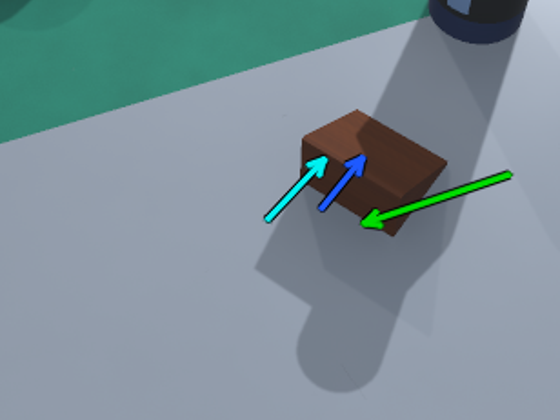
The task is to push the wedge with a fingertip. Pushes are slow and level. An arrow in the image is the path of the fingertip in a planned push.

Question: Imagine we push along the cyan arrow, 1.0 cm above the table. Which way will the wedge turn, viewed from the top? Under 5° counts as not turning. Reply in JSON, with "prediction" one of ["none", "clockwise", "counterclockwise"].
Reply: {"prediction": "clockwise"}
